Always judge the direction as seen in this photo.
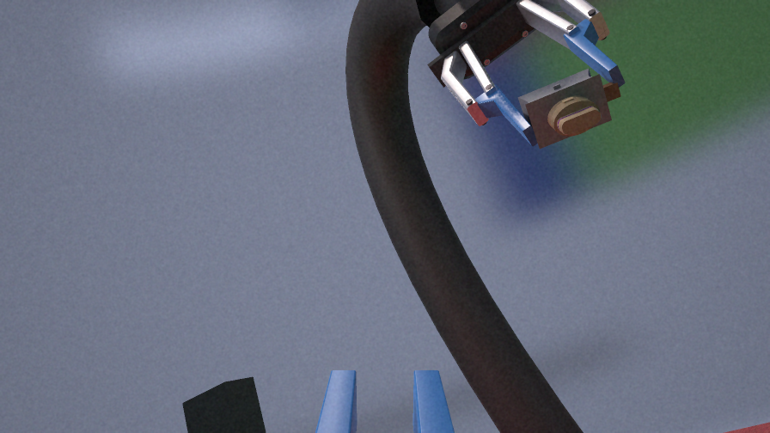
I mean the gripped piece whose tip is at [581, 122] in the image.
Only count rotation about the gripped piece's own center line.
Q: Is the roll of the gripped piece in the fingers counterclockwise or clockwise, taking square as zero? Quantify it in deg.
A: 14° clockwise

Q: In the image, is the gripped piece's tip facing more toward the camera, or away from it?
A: toward
